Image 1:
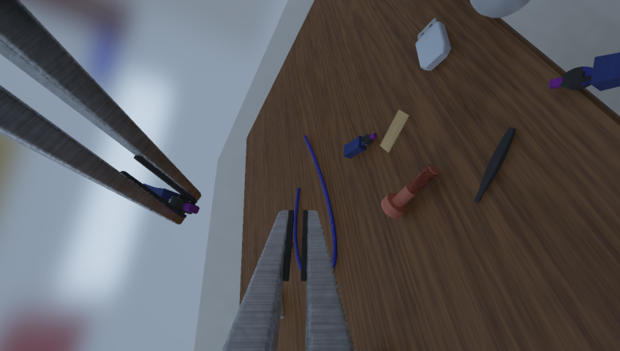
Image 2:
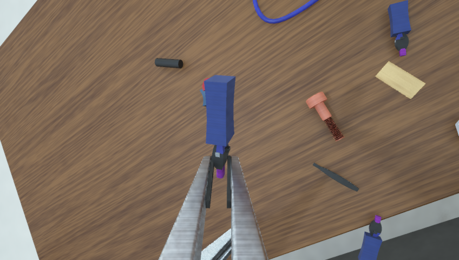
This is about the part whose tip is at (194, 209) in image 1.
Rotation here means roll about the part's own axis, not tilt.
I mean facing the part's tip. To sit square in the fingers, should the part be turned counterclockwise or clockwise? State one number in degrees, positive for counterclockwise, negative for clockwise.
-15.5
